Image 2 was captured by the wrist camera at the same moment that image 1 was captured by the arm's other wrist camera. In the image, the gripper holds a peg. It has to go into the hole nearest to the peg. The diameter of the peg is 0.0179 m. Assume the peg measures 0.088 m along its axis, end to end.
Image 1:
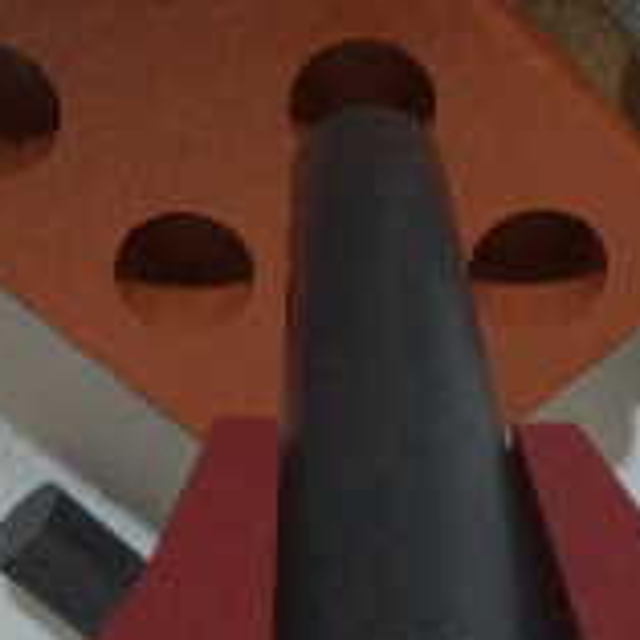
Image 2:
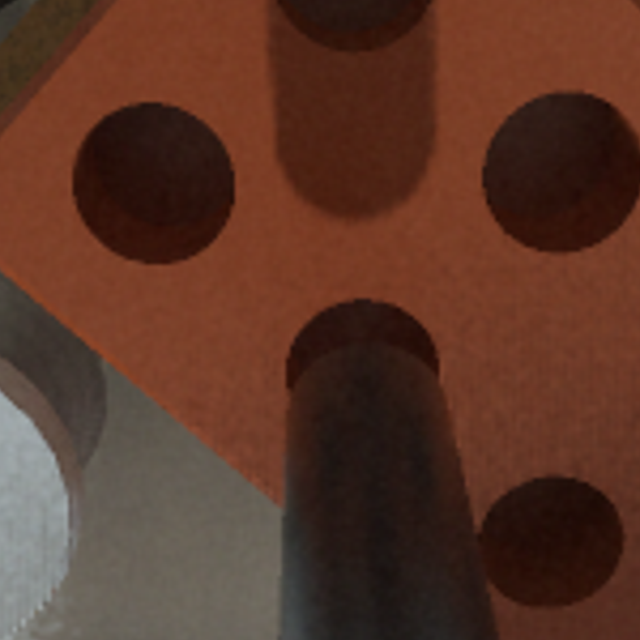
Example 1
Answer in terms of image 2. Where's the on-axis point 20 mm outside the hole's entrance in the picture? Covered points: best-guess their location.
(368, 434)
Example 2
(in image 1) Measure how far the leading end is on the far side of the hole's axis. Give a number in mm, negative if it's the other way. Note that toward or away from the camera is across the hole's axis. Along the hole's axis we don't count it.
1.0
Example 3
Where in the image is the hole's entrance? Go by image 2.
(362, 373)
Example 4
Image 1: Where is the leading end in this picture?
(367, 178)
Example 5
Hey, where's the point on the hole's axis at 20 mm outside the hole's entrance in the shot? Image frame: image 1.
(368, 177)
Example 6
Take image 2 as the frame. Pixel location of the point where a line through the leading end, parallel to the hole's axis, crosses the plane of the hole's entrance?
(362, 366)
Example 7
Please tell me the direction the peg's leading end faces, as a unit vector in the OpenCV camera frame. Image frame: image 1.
[-0.02, -0.42, 0.91]
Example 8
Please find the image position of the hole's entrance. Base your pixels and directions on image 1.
(362, 109)
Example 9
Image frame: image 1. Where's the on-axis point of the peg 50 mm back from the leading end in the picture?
(389, 415)
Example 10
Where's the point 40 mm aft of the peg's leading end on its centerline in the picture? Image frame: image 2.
(384, 604)
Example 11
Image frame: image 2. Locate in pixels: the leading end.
(367, 419)
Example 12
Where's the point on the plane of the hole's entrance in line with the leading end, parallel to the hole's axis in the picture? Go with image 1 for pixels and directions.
(362, 116)
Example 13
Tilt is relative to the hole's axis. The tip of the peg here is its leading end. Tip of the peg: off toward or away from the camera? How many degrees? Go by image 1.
Away, 2.4°
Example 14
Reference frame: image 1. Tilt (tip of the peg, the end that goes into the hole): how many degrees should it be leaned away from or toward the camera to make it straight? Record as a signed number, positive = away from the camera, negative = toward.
-2.4°
